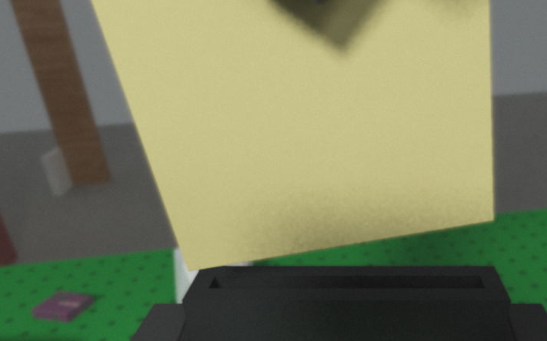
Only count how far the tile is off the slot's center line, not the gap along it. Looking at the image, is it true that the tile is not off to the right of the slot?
Yes

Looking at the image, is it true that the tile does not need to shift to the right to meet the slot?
No

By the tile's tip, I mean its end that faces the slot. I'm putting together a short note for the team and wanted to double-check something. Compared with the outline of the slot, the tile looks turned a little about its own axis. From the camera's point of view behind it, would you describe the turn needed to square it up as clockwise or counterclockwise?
Clockwise

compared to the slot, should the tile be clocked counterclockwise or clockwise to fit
clockwise

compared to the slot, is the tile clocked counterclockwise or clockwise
counterclockwise

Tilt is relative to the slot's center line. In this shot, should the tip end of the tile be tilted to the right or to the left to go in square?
It should be tilted to the left.

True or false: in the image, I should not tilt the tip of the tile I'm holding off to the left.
False

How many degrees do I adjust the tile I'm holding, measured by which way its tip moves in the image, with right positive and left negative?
-8°

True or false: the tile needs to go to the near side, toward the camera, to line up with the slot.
False

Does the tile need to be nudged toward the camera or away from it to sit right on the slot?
Away from it
